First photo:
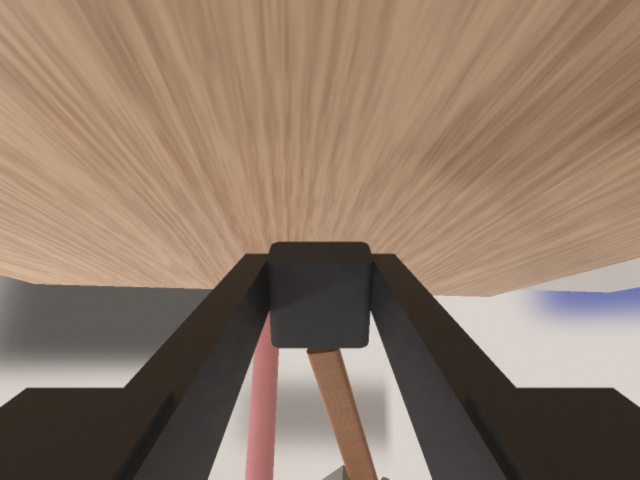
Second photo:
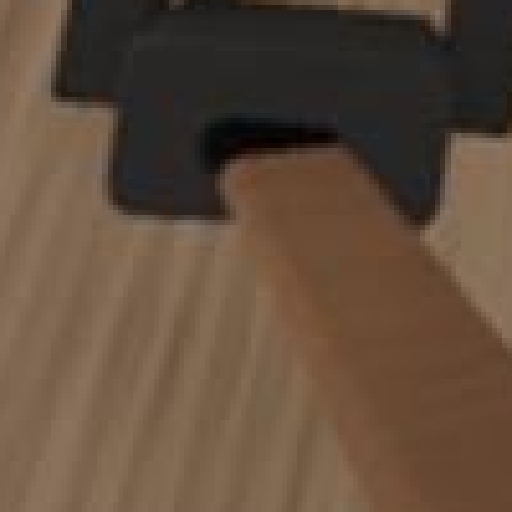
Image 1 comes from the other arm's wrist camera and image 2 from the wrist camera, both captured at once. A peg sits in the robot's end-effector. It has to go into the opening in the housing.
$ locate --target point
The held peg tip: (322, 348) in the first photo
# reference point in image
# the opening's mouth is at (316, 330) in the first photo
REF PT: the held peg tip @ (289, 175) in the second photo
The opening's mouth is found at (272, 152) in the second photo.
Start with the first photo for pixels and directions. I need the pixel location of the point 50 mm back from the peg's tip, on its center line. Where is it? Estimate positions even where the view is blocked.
(350, 436)
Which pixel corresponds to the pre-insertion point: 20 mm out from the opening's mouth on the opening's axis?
(317, 371)
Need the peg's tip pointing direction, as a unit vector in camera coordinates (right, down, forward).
[-0.25, -0.90, -0.37]
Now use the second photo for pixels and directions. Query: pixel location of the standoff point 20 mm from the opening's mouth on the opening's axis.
(256, 209)
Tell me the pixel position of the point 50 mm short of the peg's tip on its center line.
(434, 403)
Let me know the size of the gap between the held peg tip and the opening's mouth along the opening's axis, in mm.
8.7 mm
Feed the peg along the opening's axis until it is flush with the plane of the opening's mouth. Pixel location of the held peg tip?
(294, 153)
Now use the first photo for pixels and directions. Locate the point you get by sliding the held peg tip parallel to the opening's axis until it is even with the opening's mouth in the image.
(322, 330)
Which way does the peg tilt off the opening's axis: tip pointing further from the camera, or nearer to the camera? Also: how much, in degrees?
nearer, 1°
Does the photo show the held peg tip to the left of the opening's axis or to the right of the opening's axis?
right
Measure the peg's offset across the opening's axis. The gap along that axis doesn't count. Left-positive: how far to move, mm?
2.3 mm
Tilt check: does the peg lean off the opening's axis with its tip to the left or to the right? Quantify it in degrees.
left, 14°
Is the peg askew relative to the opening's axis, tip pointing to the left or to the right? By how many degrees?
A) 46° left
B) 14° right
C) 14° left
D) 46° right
C
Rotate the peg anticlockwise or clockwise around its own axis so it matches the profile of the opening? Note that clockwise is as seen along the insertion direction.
clockwise
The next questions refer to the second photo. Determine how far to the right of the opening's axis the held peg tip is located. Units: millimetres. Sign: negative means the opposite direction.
2.3
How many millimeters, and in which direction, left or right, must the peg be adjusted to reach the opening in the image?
2.3 mm, left
